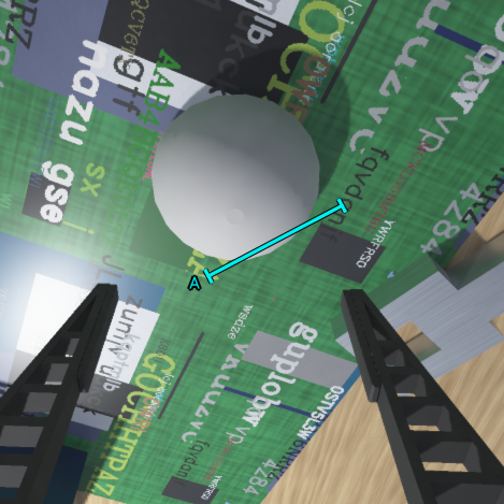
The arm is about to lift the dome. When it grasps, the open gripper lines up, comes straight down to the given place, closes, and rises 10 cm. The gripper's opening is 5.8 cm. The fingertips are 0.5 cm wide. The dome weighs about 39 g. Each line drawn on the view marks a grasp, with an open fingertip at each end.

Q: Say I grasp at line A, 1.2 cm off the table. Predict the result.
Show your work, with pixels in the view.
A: Open fingertips: (208, 276) and (342, 205)
Way in: clear.
The fingers overlap it by 0.9 cm from their tips.
They only catch its edge, so the first finger pushes it aside.
Answer: A finger catches its edge, and pushes it aside.
